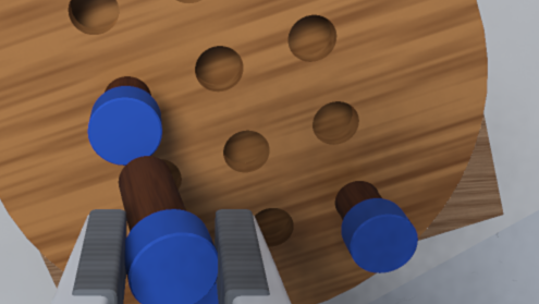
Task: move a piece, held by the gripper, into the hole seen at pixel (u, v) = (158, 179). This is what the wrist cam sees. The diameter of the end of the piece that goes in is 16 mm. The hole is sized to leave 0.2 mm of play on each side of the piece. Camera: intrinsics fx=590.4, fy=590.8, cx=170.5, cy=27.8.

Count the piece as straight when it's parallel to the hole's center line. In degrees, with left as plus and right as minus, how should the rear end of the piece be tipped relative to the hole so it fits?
+10°
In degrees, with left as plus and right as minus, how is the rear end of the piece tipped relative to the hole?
-10°
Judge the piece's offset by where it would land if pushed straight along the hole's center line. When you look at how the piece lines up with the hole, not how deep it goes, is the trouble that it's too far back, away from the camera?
No
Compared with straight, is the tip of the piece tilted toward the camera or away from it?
The tip is tilted 2° toward the camera.
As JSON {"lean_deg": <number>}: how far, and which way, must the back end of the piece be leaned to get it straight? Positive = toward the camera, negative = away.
{"lean_deg": 2}
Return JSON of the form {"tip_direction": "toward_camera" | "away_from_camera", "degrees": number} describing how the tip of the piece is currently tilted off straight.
{"tip_direction": "toward_camera", "degrees": 2}
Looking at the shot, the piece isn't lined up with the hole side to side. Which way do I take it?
Right
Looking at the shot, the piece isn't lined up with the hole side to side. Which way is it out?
Left
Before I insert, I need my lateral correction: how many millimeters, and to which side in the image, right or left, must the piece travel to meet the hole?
4.4 mm, right
